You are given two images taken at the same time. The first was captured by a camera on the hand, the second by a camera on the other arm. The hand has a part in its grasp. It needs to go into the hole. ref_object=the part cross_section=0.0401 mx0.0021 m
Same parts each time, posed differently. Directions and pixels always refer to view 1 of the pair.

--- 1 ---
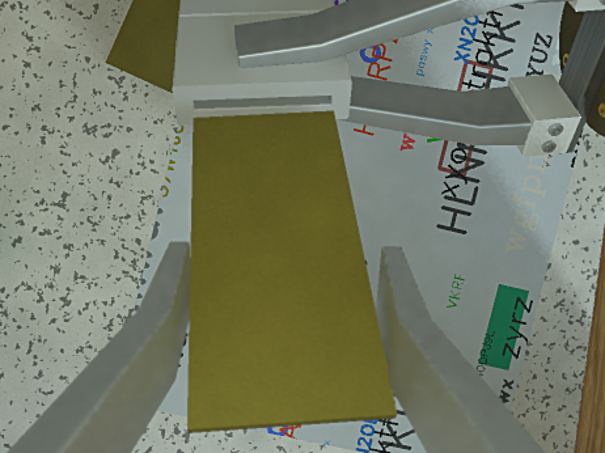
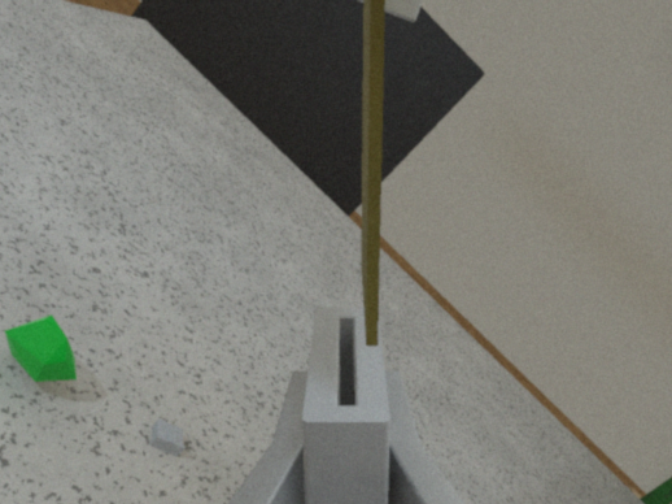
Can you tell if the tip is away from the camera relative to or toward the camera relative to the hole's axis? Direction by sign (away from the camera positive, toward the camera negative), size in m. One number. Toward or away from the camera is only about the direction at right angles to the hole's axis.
-0.0044
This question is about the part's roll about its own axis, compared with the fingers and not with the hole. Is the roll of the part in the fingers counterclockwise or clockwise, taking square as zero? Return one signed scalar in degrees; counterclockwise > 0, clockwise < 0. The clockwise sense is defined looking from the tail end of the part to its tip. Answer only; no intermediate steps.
0
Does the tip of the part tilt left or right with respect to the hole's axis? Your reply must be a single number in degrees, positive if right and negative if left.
-1
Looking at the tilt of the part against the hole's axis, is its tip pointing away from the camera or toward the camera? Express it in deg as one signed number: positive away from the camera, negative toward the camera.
0
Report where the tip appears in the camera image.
(263, 116)
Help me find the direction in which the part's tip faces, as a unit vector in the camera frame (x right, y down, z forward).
[-0.07, -0.72, 0.69]

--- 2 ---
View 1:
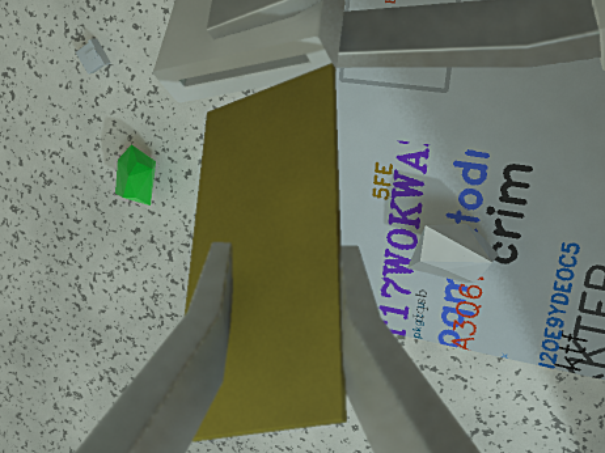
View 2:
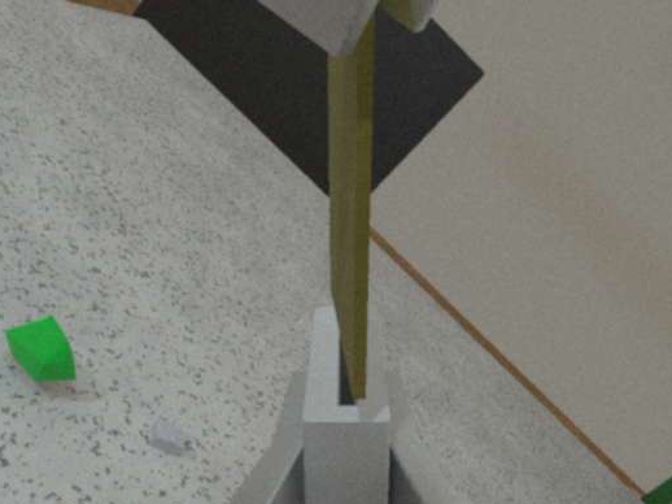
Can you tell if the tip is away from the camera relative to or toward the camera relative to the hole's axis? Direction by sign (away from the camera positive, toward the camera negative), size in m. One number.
-0.0054
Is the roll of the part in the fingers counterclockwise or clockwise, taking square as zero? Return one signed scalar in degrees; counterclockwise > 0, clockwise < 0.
31
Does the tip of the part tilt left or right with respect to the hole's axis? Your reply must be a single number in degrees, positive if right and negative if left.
-6
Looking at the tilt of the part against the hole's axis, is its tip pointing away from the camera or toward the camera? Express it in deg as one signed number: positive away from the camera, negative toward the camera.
4
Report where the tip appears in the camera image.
(268, 90)
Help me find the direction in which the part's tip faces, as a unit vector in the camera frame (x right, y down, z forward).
[0.03, -0.83, 0.56]

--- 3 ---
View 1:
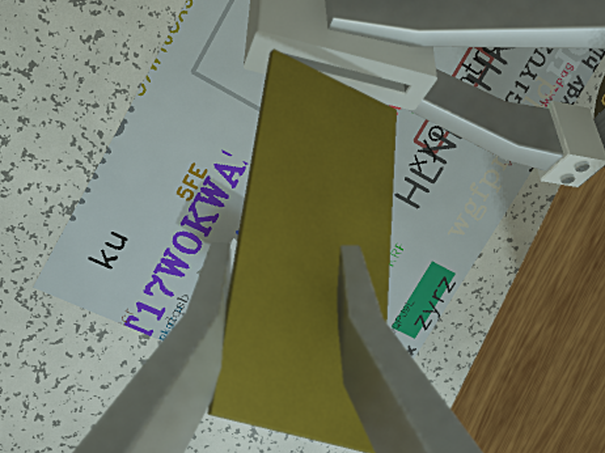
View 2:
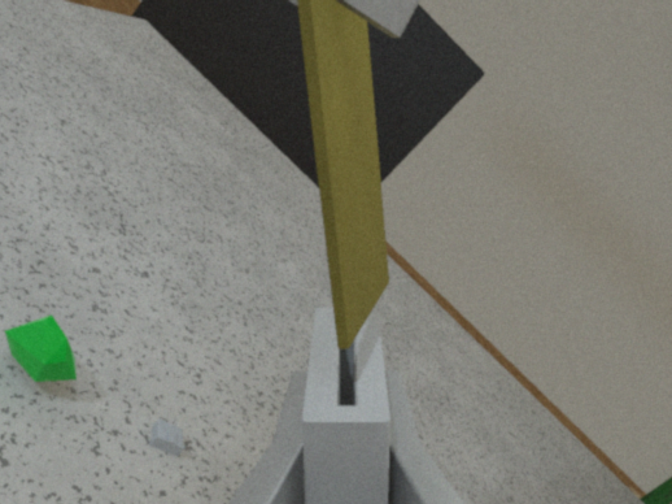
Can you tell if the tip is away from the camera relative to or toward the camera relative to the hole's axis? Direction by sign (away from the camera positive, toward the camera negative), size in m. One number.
-0.0052
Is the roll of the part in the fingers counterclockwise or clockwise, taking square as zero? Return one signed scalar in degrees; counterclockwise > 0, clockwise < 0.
-30
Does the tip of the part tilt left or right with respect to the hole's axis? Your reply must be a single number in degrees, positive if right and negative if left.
5
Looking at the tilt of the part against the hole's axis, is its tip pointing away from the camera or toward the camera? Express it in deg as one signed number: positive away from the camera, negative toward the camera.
-4
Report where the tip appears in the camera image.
(335, 81)
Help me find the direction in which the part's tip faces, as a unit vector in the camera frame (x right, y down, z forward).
[0.13, -0.86, 0.49]

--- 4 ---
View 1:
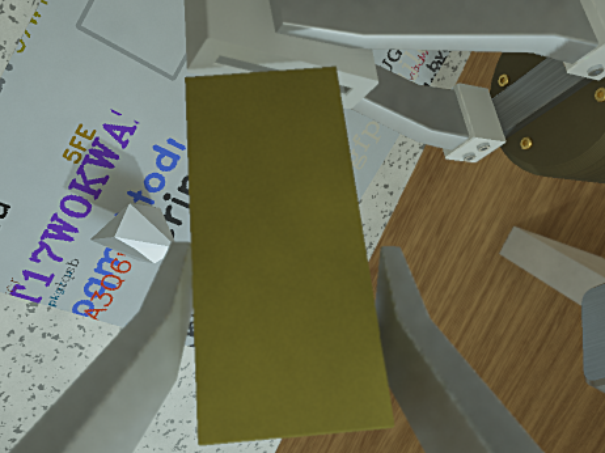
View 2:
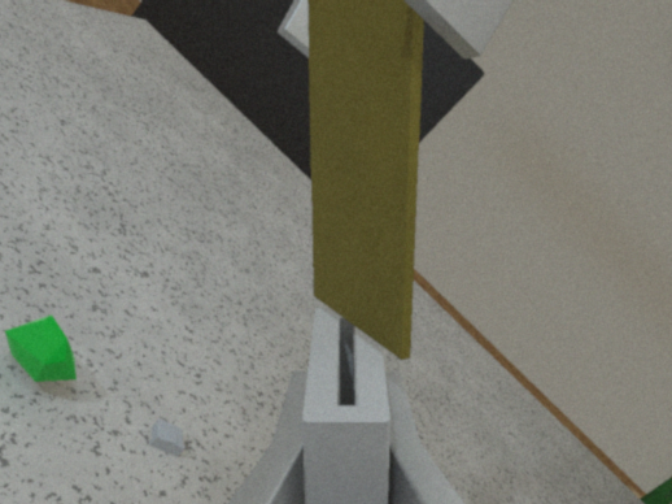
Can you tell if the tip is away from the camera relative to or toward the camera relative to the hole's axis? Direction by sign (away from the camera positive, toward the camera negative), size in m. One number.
-0.0068
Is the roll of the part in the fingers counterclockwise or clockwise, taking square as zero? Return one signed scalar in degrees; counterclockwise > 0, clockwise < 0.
0
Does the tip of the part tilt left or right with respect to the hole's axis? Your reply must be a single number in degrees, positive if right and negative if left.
0
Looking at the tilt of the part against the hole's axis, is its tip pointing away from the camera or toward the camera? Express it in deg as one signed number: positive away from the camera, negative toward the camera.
0
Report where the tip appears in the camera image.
(260, 73)
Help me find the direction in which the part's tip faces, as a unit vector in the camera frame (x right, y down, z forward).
[-0.09, -0.89, 0.45]

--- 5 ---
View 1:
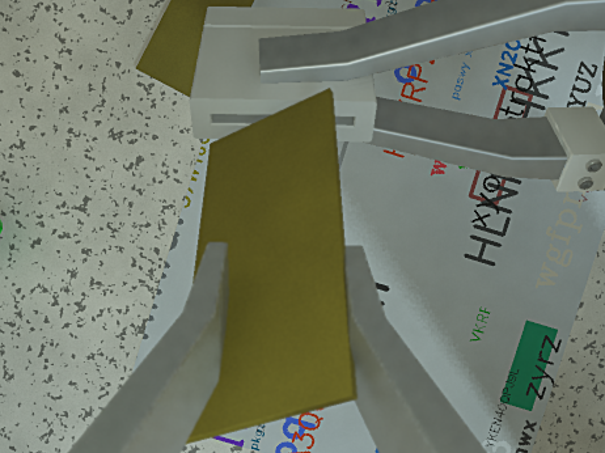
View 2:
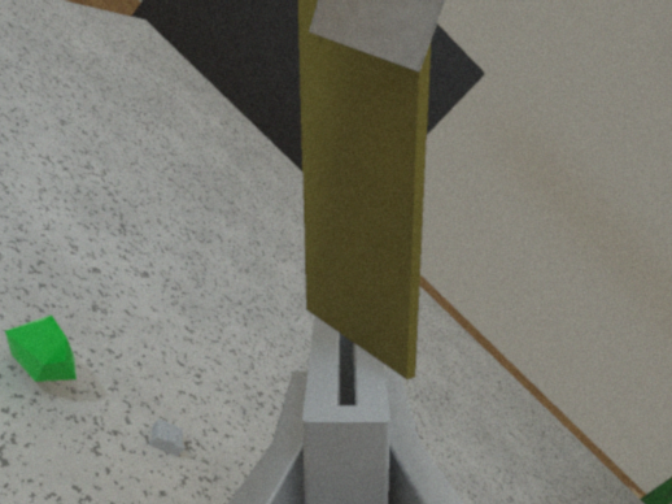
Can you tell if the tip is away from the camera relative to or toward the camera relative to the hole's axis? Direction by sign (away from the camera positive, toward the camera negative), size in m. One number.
-0.0017
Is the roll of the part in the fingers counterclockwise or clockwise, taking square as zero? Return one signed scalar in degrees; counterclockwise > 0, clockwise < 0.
31
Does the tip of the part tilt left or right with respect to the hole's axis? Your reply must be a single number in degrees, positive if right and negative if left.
-1
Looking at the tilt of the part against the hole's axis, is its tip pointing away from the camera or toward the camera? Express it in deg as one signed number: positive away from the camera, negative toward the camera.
0
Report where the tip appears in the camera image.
(269, 118)
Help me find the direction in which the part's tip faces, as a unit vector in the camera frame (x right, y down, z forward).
[0.01, -0.71, 0.71]

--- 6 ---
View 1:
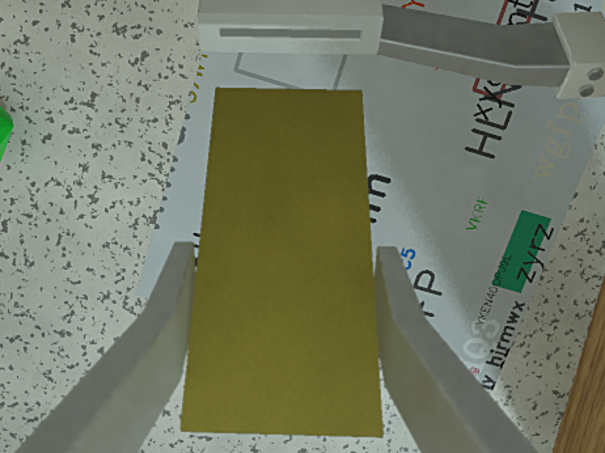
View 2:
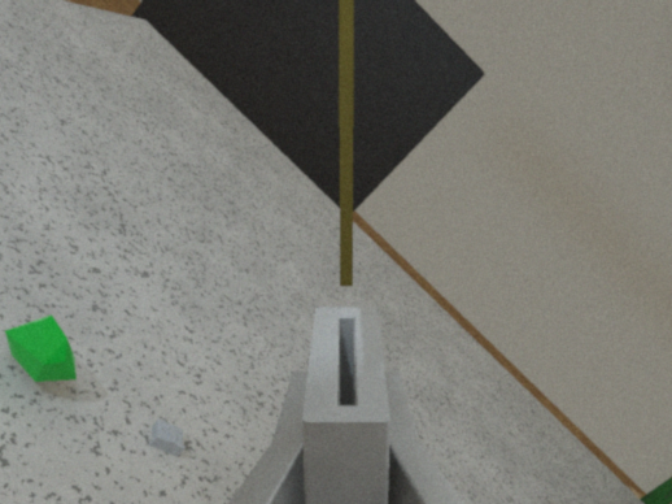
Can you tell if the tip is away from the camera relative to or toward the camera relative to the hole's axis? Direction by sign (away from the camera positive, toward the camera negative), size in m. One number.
0.0000
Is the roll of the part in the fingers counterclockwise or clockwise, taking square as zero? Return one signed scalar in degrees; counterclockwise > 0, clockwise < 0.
0
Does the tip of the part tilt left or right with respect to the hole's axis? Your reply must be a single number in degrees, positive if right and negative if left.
0
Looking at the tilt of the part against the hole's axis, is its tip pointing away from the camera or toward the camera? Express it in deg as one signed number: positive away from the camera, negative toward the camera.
0
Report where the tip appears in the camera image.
(288, 90)
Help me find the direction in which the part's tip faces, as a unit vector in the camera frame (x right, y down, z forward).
[0.03, -0.83, 0.56]
